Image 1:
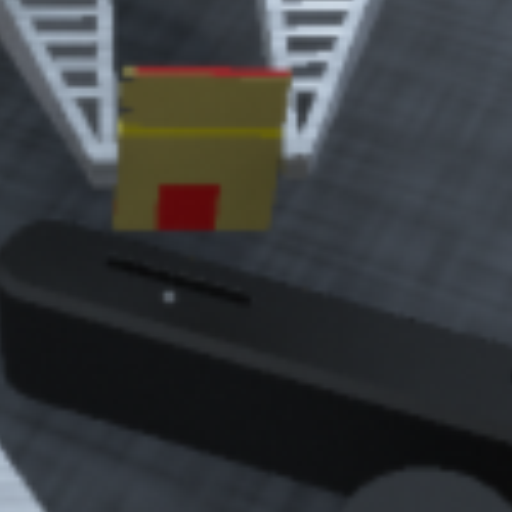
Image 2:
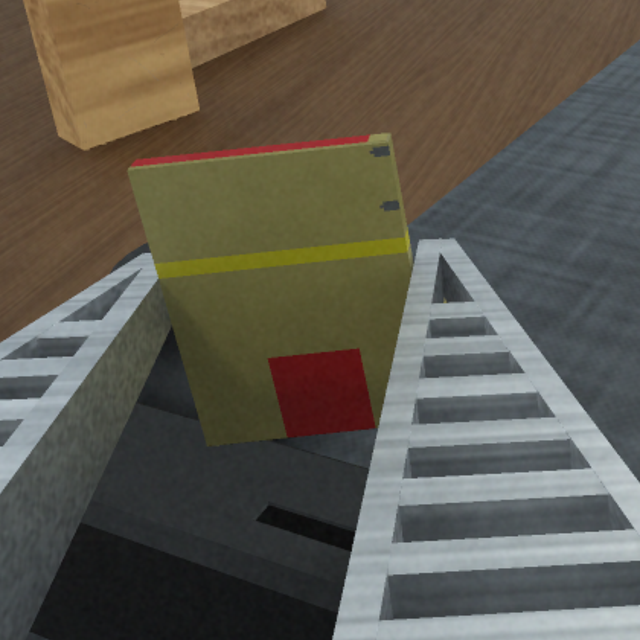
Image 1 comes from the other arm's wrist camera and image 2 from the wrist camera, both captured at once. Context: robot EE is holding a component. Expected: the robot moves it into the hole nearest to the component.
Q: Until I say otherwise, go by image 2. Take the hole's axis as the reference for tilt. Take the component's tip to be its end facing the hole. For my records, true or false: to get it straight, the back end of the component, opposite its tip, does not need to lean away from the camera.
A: True

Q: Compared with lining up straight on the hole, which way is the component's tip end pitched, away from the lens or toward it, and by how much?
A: Toward the lens, 3°

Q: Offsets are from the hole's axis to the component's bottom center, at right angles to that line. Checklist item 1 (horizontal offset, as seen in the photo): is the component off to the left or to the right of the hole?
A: Left

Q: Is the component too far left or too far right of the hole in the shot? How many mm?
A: Left, 1.2 mm

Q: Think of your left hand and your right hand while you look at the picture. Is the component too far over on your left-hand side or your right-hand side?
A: It's too far over on the left-hand side.

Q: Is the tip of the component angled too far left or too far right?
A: Too far right

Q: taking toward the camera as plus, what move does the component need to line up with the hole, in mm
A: +2.2 mm

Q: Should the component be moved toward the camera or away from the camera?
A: toward the camera

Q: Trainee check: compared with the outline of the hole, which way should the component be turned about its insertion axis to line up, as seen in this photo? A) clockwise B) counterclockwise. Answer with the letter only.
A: A

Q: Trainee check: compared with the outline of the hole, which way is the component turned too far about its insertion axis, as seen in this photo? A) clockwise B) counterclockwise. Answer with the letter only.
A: B

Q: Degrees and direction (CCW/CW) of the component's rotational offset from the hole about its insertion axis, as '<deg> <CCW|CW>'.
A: 24 CCW
